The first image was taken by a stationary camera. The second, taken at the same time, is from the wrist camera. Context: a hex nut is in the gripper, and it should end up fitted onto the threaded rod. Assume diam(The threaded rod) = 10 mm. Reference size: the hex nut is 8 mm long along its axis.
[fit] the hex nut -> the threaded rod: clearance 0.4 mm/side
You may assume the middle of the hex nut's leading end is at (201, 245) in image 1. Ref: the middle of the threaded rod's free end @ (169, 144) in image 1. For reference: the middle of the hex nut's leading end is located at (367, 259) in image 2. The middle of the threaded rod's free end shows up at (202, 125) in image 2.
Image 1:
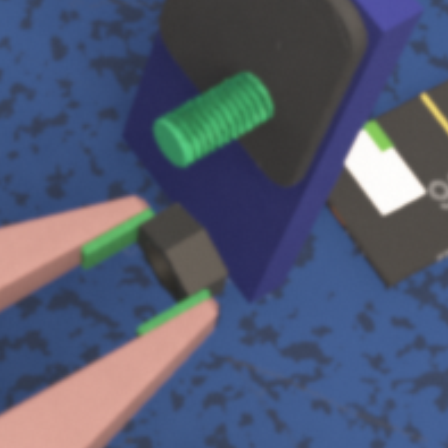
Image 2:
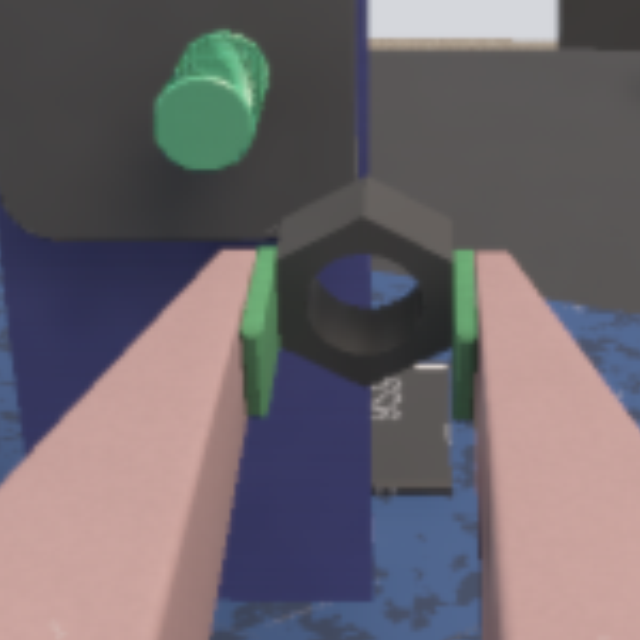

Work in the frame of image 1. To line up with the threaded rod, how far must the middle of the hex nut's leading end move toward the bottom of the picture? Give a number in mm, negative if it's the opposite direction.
-18.5

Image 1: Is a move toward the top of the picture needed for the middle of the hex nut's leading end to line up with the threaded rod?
yes

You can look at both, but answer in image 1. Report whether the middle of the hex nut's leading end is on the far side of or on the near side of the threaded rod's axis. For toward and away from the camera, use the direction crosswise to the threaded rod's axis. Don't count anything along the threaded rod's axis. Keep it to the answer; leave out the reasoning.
far side

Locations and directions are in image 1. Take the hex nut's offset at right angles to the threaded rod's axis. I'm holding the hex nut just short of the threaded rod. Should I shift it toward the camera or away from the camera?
I should shift it toward the camera.

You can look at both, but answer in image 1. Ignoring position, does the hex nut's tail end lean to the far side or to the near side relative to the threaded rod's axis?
far side
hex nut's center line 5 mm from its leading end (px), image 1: (178, 259)
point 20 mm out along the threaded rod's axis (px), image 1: (78, 195)
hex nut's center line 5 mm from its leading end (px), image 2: (365, 286)
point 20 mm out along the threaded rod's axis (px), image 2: (173, 195)
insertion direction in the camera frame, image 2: [-0.02, -0.37, 0.93]
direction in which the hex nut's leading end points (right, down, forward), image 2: [0.01, -0.49, 0.87]
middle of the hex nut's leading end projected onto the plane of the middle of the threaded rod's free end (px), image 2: (367, 253)
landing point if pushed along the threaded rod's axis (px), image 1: (208, 241)
